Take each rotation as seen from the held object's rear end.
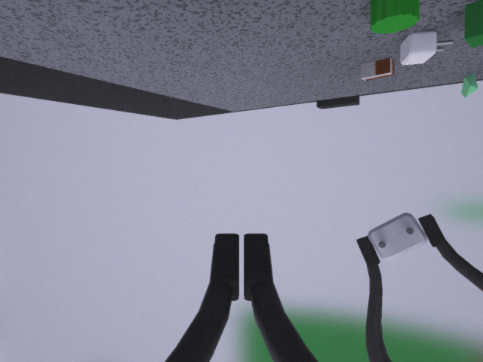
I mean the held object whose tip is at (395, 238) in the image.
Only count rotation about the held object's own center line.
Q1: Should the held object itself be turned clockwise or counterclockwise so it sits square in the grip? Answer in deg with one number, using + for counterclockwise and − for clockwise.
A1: +8
